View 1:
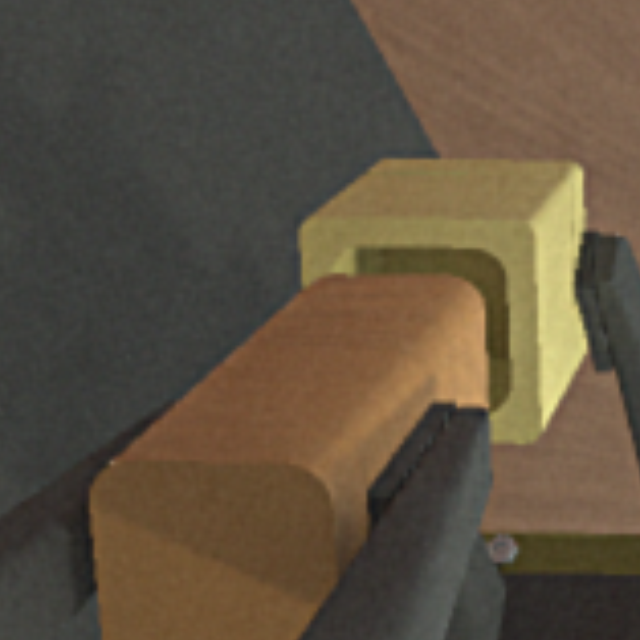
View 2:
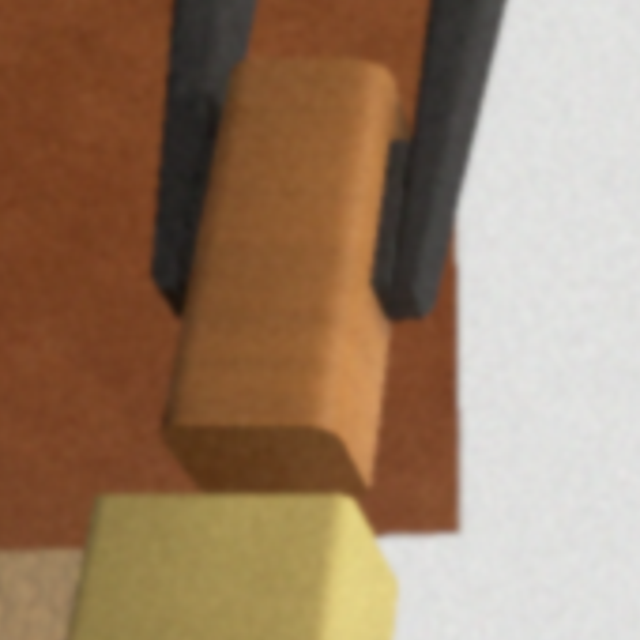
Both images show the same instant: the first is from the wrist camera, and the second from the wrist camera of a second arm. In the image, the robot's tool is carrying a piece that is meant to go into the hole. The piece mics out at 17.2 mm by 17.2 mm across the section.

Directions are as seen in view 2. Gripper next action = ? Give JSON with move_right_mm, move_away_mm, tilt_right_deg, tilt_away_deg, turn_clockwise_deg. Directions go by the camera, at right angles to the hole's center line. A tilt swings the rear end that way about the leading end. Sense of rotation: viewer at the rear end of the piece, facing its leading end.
{"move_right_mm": 0.1, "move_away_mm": 0.0, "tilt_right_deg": 0, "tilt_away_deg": 0, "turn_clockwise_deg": 0}
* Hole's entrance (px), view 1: (421, 331)
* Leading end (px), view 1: (395, 362)
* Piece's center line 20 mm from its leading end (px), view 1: (325, 446)
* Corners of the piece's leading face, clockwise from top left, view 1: (300, 273), (483, 276), (489, 449), (310, 445)
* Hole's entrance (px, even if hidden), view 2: (256, 544)
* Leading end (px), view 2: (268, 464)
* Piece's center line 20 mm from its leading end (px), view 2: (296, 289)
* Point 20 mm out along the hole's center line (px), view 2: (285, 361)
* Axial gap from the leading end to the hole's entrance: 8.4 mm
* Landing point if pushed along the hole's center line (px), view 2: (255, 544)
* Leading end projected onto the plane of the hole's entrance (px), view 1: (421, 332)
